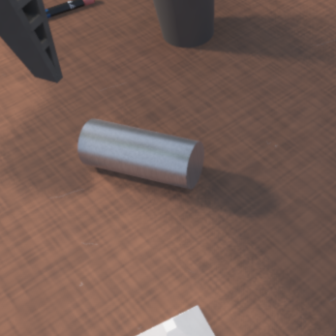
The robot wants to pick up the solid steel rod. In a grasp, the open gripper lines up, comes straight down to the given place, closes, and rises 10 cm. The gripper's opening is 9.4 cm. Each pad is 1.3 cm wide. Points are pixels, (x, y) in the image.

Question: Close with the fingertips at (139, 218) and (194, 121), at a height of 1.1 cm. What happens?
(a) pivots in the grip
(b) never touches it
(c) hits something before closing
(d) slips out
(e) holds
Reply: e
